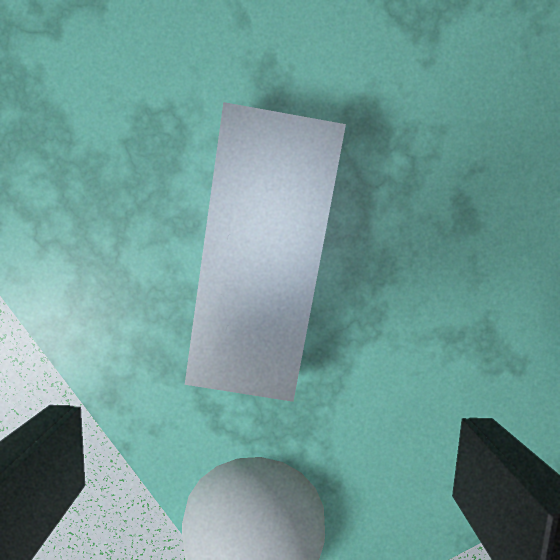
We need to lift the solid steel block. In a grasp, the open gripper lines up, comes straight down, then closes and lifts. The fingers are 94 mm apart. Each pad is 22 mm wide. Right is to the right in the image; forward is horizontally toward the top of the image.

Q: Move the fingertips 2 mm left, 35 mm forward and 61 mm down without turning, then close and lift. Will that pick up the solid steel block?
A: Yes.

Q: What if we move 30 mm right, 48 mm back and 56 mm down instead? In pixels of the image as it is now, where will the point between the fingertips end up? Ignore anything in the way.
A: (344, 474)

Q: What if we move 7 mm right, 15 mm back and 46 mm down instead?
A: (293, 412)
